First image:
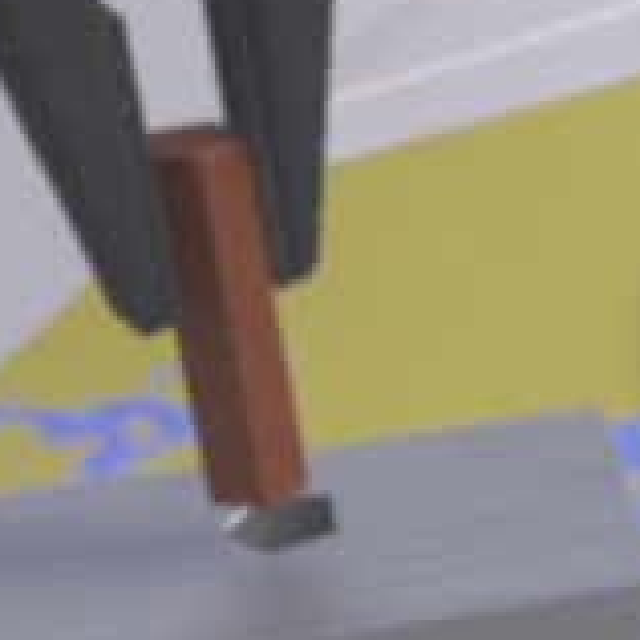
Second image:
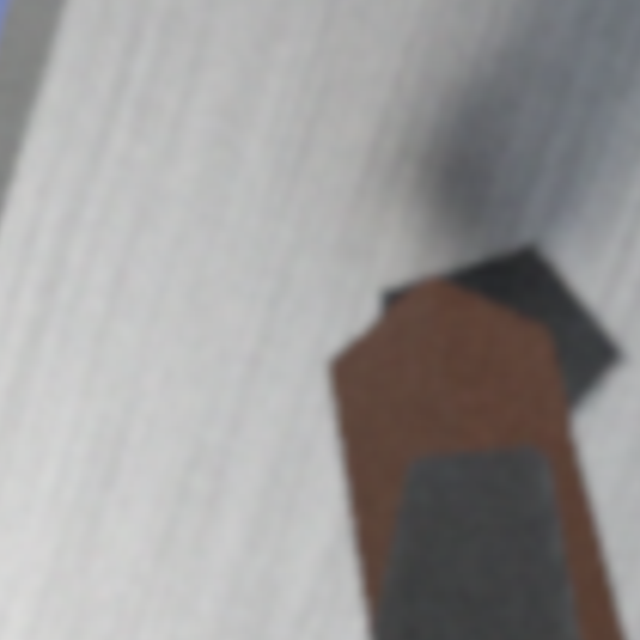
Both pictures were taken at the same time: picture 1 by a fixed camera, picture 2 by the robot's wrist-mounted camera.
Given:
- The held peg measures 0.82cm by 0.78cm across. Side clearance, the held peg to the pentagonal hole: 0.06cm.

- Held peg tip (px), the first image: (257, 489)
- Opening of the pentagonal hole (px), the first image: (284, 520)
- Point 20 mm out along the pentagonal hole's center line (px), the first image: (244, 313)
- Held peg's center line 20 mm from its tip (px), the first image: (214, 270)
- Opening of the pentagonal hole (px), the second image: (492, 360)
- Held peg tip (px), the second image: (440, 374)
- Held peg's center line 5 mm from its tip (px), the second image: (455, 446)
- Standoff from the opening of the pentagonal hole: 5.1 mm
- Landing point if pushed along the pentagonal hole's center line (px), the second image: (433, 306)
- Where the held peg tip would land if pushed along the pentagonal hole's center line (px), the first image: (267, 541)
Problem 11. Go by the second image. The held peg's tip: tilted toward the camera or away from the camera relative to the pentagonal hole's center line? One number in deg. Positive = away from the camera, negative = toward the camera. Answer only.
-1
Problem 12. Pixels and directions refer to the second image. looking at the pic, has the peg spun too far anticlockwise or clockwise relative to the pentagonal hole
anticlockwise
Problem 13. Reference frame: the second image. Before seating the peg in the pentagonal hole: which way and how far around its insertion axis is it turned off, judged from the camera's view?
counterclockwise 24°
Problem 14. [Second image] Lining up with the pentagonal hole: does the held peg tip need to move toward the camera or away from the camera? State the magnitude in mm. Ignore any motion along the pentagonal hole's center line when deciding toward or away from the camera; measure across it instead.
Away, 2.6 mm
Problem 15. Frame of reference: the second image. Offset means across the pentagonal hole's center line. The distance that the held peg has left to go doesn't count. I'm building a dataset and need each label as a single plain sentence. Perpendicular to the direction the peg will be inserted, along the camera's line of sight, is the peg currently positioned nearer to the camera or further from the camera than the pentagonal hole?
It is positioned nearer to the camera.
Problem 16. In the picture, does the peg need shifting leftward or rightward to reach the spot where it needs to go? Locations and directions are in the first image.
It needs shifting rightward.
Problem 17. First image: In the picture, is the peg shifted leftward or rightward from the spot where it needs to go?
It's shifted leftward.
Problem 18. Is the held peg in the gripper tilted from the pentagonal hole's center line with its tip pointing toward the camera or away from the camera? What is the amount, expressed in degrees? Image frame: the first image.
Toward, 3 deg
